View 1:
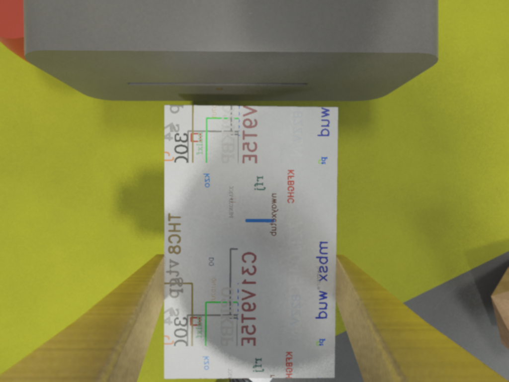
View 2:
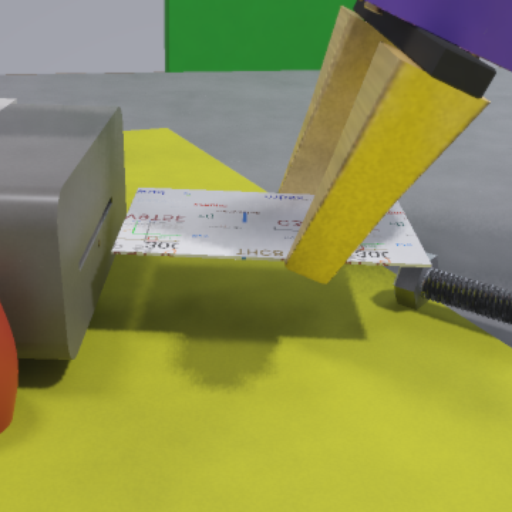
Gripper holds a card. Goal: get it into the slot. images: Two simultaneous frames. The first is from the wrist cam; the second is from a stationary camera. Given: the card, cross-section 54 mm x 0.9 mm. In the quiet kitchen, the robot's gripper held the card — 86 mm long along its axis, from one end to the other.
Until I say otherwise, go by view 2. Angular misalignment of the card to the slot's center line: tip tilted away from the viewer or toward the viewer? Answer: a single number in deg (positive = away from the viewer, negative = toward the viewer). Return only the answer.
1
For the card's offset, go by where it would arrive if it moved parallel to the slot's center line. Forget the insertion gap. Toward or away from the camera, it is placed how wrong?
Too far away from the camera
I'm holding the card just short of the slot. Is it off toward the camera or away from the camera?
It's off away from the camera.
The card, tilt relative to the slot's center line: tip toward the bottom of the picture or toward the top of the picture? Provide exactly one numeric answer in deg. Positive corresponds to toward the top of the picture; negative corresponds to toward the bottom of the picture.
1
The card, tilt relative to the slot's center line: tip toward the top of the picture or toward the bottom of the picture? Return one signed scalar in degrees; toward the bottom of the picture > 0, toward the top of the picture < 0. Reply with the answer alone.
-1
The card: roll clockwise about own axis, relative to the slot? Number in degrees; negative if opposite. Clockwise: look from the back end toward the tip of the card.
-1
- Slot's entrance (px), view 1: [218, 84]
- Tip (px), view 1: [251, 106]
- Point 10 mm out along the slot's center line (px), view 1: [218, 116]
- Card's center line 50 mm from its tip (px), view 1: [250, 265]
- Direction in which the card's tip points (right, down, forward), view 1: [0.01, -1.00, -0.02]
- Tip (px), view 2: [126, 217]
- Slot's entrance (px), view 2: [97, 229]
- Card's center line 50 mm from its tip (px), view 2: [291, 224]
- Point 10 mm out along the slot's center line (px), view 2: [131, 230]
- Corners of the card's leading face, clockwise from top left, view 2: [137, 188], [137, 191], [112, 251], [111, 248]
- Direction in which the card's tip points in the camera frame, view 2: [-1.00, -0.05, 0.02]
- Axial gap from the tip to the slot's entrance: 0.0069 m
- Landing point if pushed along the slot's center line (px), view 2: [103, 216]
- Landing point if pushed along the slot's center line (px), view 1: [251, 83]
